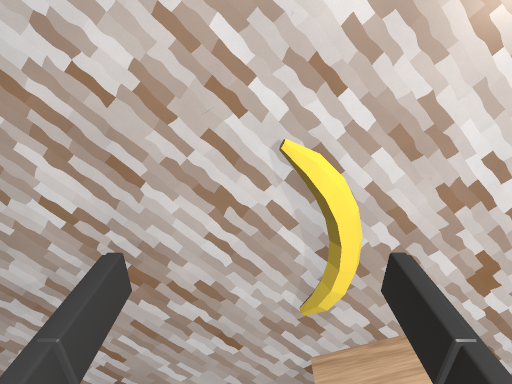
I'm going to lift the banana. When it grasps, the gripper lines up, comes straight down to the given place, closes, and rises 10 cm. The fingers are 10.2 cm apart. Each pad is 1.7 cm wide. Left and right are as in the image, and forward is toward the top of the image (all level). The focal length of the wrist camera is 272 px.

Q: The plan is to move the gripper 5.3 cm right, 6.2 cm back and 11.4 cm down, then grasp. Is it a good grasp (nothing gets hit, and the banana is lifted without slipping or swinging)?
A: Yes

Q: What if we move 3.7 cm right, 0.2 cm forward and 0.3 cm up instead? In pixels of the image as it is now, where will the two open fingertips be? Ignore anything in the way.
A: [220, 272] and [486, 272]

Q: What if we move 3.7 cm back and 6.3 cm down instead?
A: [179, 252] and [333, 252]

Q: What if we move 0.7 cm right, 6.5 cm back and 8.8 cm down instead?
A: [201, 261] and [329, 261]

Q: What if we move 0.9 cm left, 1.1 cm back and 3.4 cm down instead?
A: [142, 246] and [335, 246]

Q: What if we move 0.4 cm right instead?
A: [139, 272] and [395, 272]

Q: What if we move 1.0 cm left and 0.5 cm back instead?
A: [105, 281] and [356, 281]

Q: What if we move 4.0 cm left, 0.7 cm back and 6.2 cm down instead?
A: [108, 213] and [273, 213]
